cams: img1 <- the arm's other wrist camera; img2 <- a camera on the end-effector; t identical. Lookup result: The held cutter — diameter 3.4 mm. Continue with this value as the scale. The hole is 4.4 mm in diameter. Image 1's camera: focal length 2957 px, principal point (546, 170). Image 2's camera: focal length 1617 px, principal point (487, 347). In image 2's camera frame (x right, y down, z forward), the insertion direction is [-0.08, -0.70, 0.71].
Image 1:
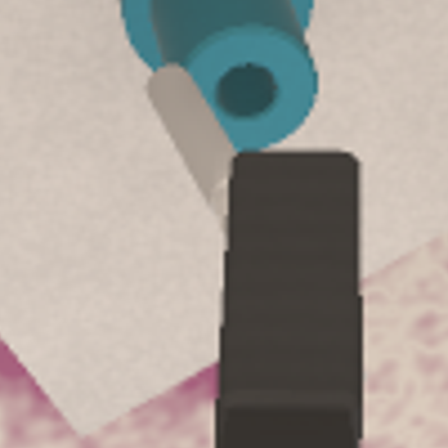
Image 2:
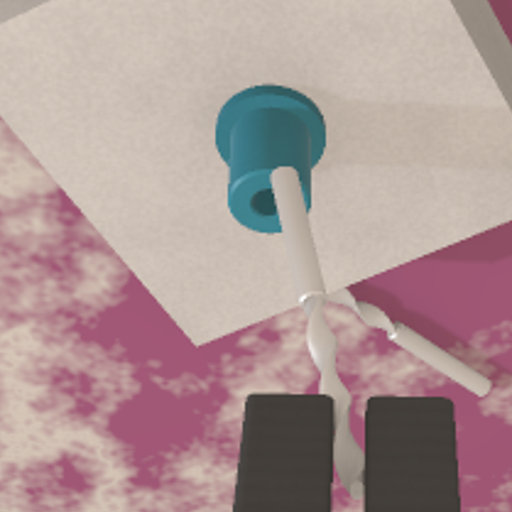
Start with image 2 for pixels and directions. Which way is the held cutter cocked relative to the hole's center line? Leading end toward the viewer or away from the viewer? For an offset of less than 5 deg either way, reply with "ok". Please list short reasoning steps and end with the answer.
Leading end at (283, 174)
30 mm back along its center line: (325, 352)
If it were straight, that would be at (282, 343)
The difference has a component of 10.9 px away from the viewer
At about 6.44 px/mm, that's 10.9 / 6.44 = 1.7 mm
Its rear end leans asin(1.7 / 30) = 3° that way, so its leading end points toward the viewer
Answer: ok
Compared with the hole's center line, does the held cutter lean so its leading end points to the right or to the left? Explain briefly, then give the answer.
Leading end at (283, 174)
30 mm back along its center line: (325, 352)
If it were straight, that would be at (282, 343)
The difference has a component of 43.3 px to the right
At about 9.06 px/mm, that's 43.3 / 9.06 = 4.8 mm
Its rear end leans asin(4.8 / 30) = 9° that way, so its leading end points to the left
Answer: Left
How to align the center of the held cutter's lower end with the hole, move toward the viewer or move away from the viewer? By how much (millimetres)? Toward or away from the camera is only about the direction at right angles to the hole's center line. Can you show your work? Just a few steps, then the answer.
Image 2: leading end at (283, 174), hole at (269, 203)
Image 1: leading end at (169, 86), hole at (247, 92)
Let g be the gap along the axis, d the offset away from image 2's camera, and s the offset to the right in image 2
s ≈ 1.7 mm
In image 2 it looks -3.7 mm out along the axis: 0.63 g + 0.77 d = -3.7
In image 1 it looks -5.1 mm across the axis (right is positive): 0.96 d + 0.29 s = -5.1
Solving: g = 1.2 mm, d = -5.8 mm
Answer: Away, 5.8 mm
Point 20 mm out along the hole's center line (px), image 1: (295, 238)
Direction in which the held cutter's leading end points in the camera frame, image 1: [-0.31, -0.36, 0.88]
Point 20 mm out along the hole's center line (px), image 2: (267, 311)
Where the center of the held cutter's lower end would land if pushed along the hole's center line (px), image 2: (283, 167)
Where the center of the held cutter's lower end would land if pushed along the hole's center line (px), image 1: (166, 76)
